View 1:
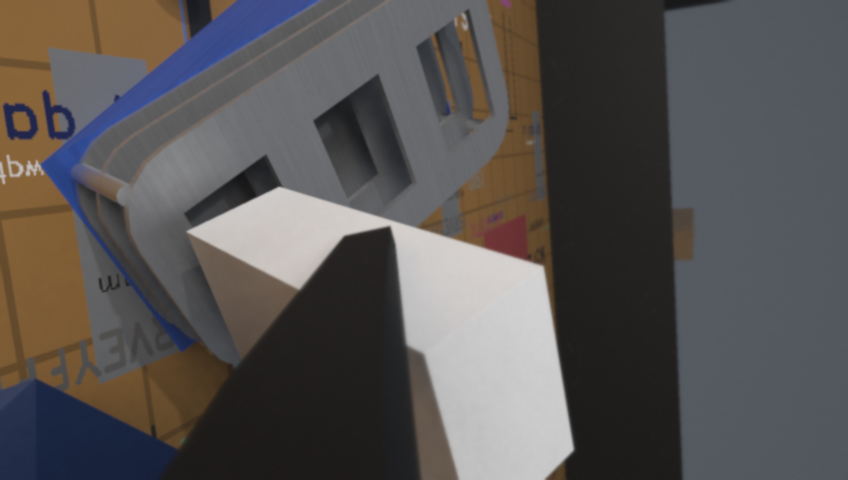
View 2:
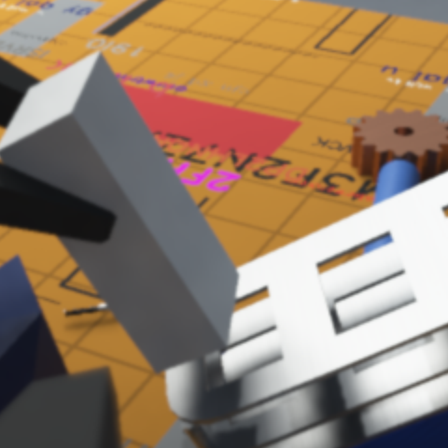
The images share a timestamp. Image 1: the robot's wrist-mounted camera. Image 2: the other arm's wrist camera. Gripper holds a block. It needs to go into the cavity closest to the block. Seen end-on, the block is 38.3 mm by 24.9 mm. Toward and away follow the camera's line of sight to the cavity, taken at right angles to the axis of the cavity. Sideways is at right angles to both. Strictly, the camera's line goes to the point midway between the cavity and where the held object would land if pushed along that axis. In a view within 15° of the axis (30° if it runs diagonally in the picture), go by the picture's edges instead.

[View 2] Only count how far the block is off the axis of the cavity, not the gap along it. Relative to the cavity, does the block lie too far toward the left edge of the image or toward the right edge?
It lies too far toward the left edge.
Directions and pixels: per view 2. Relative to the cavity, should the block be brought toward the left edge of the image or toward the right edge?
It should be brought toward the right edge.
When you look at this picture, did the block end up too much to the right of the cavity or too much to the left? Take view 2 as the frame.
left
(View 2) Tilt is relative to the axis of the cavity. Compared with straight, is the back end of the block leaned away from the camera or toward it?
Away from the camera
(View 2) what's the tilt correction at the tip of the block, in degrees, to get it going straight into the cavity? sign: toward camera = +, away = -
-6°
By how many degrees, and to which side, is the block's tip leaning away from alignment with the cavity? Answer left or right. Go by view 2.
2 degrees, right
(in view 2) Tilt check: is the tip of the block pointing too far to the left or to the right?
right
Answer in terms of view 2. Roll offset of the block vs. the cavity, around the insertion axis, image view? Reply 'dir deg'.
cw 10
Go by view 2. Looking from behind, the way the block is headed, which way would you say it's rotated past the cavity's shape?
Clockwise.
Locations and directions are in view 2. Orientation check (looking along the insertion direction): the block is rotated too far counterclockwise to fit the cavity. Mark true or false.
False
